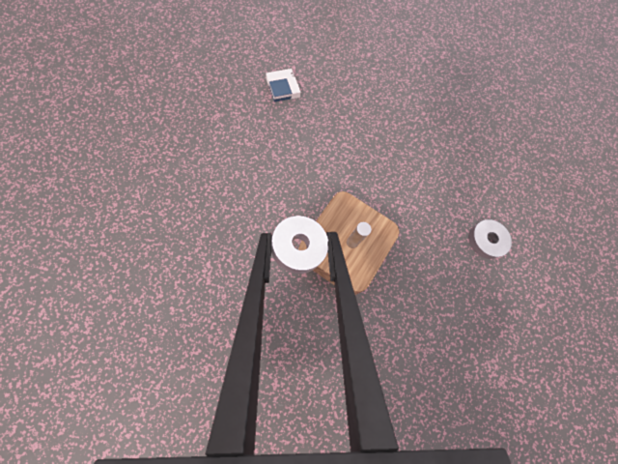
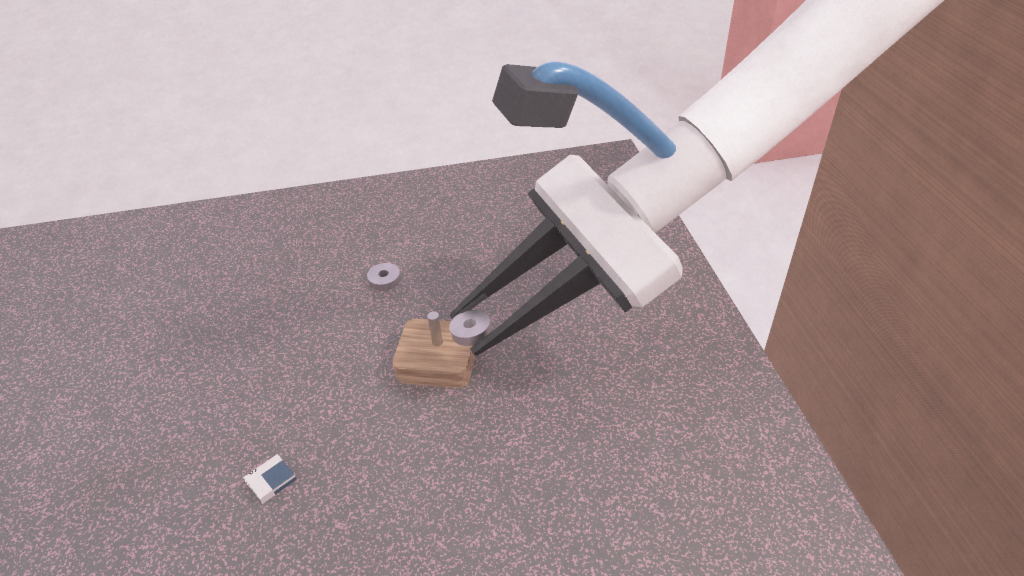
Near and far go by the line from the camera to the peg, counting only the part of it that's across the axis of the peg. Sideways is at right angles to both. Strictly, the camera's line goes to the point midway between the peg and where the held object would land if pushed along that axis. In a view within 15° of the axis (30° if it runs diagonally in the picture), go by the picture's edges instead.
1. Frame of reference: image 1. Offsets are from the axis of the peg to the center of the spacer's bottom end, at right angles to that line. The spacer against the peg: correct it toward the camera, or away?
away
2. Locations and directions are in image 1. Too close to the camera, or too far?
Too close.
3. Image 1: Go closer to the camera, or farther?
Farther.
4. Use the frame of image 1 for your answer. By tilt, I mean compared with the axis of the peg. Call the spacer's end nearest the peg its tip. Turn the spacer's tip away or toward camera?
away
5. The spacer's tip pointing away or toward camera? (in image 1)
toward
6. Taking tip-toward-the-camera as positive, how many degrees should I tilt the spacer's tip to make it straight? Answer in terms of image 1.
-7 degrees
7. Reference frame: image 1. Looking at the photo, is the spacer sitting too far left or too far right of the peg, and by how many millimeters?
Too far left, 26.6 mm
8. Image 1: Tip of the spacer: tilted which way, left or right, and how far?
4° to the left
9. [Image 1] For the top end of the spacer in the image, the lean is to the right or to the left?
right
